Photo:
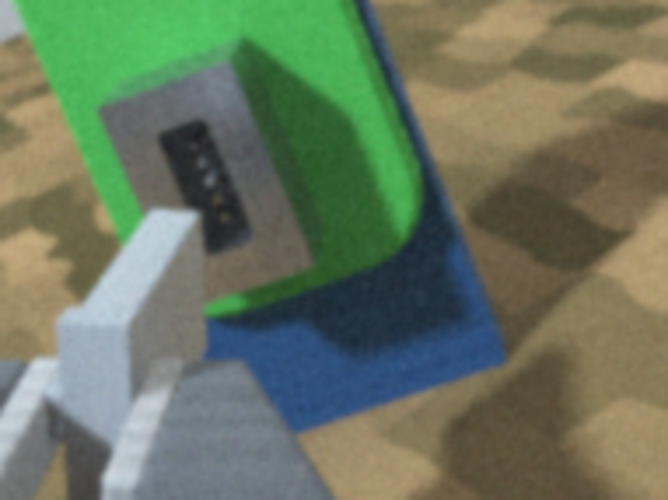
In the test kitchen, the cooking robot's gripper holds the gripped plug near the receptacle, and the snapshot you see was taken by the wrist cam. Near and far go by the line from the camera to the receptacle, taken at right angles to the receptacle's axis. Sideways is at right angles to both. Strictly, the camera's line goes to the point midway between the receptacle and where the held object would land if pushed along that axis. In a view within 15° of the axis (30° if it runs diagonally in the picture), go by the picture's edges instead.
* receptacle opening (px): [206, 188]
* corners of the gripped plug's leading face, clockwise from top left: [150, 208], [202, 210], [207, 350], [156, 347]
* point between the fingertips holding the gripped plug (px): [112, 391]
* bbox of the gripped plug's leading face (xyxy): [150, 208, 207, 350]
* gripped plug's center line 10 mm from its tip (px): [142, 342]
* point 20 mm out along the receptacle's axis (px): [156, 283]
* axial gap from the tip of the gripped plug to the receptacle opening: 15.1 mm
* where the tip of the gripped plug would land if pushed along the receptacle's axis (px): [214, 208]
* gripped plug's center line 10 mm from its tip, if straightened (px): [149, 340]
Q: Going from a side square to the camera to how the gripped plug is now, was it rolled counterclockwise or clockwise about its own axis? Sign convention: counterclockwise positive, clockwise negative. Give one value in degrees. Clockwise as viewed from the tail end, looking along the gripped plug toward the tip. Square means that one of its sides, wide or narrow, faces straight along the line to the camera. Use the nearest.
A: 30
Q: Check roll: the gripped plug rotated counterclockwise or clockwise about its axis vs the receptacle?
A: clockwise
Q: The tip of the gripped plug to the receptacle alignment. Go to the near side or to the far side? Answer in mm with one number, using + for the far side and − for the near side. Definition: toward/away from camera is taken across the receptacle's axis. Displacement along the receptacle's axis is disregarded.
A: -1.6
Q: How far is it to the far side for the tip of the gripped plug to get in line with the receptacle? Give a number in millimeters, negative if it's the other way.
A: -1.6
